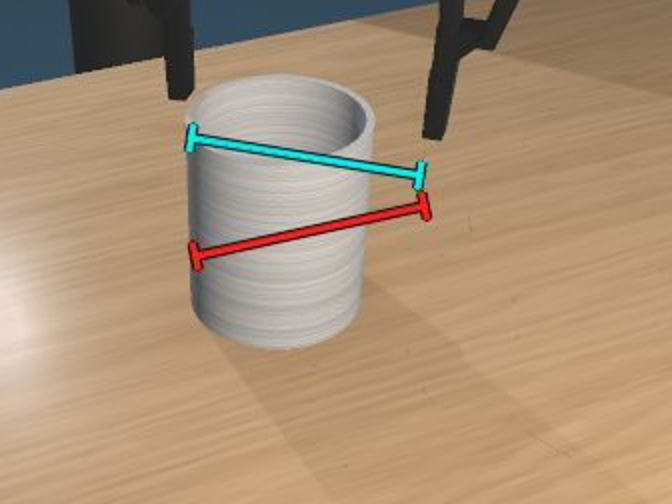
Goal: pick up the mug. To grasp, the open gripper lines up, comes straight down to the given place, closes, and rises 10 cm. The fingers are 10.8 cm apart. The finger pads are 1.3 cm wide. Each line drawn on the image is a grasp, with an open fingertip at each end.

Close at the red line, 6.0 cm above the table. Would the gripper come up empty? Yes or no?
Yes
